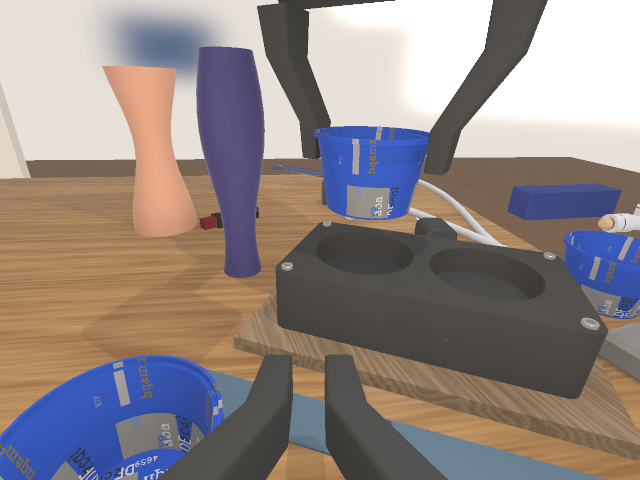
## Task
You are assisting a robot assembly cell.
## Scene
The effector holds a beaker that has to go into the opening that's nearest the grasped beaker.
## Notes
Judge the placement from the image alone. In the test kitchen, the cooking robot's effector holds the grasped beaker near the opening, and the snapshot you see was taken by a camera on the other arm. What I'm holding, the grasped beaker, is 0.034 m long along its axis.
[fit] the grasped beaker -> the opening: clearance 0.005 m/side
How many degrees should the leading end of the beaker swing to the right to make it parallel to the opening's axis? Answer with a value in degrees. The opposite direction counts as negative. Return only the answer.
0
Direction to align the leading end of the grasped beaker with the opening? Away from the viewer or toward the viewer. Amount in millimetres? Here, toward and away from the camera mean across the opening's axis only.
0.0 mm
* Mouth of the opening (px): (364, 251)
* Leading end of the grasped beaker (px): (367, 206)
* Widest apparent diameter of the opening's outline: 98 px
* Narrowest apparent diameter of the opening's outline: 41 px
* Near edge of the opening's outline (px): (362, 274)
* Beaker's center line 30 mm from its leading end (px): (372, 141)
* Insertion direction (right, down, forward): [-0.02, 0.92, 0.40]
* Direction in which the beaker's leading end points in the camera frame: [-0.02, 0.92, 0.40]
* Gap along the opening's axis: 24.0 mm
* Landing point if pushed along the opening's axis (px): (364, 251)
